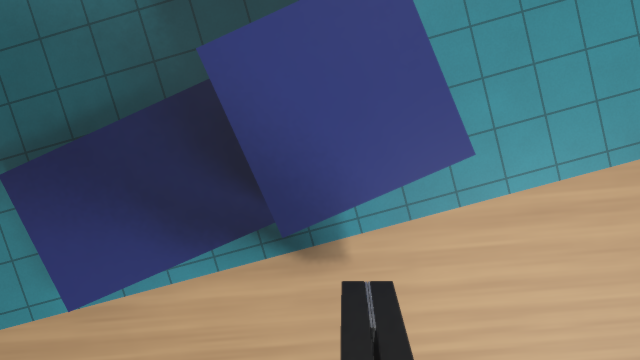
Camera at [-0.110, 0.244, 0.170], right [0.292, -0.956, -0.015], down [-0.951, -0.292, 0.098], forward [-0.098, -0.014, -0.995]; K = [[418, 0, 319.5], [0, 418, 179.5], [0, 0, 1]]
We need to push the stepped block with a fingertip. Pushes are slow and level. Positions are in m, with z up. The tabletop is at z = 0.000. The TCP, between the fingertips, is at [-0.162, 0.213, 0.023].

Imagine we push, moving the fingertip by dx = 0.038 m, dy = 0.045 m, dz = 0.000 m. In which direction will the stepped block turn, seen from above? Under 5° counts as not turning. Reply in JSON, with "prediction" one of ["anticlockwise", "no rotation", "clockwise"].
{"prediction": "clockwise"}
